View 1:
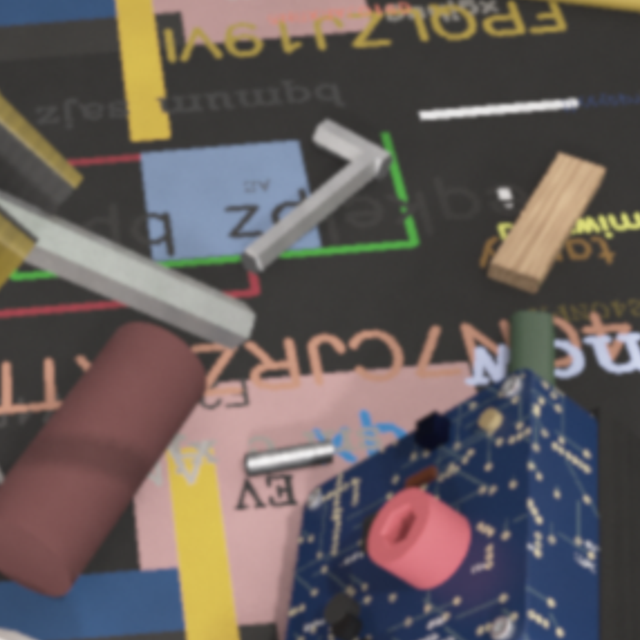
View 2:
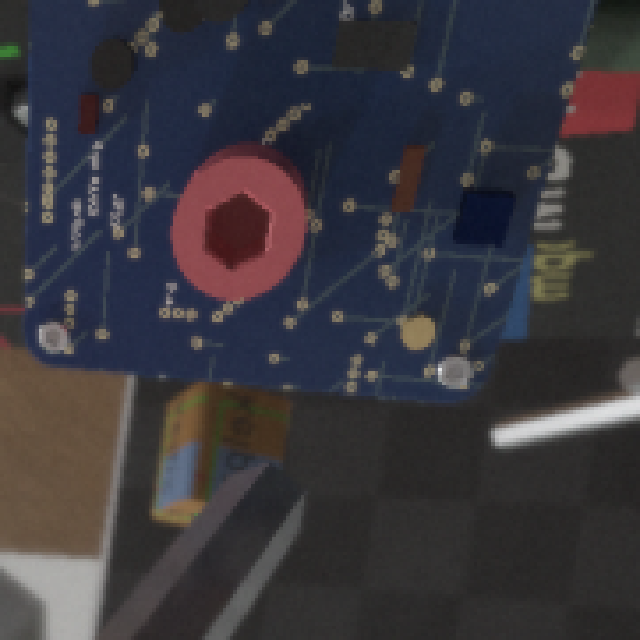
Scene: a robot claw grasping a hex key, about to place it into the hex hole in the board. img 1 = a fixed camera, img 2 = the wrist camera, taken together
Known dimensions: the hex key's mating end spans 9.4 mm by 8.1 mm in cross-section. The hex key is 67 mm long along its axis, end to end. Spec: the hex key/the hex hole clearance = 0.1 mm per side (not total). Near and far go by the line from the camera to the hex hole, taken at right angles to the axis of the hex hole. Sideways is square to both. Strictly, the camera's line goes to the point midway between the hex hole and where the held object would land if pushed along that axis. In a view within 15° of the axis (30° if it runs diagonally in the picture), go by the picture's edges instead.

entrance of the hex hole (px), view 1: [398, 525]
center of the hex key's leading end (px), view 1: [240, 327]
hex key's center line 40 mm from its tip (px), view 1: [70, 252]
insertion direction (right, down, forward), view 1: [0.80, 0.43, 0.42]
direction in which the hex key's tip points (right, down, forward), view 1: [0.79, 0.22, 0.57]
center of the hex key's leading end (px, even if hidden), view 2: [265, 501]
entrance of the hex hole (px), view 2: [237, 231]
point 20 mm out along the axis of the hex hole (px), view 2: [228, 265]
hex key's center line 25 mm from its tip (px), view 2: [180, 616]
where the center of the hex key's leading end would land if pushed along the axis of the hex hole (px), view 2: [281, 339]
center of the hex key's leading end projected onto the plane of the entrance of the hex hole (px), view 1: [449, 468]

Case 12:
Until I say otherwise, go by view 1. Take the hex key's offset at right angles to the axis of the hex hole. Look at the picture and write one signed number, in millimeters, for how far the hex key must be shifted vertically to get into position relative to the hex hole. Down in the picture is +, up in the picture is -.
+16.0 mm

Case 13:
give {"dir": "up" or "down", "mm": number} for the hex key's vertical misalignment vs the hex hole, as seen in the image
{"dir": "up", "mm": 16.0}

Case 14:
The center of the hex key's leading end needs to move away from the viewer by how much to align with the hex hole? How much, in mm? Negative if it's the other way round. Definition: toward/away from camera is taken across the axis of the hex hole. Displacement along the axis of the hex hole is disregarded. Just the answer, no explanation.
3.8

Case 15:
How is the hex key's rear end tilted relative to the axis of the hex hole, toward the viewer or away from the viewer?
toward

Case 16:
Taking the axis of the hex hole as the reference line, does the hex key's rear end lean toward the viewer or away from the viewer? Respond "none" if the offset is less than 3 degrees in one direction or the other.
toward

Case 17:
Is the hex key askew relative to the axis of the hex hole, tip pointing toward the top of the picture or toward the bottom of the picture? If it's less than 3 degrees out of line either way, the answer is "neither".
up

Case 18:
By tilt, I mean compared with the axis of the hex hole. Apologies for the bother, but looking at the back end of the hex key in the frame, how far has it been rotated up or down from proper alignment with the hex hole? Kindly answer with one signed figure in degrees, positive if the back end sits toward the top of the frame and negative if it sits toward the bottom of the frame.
-8°
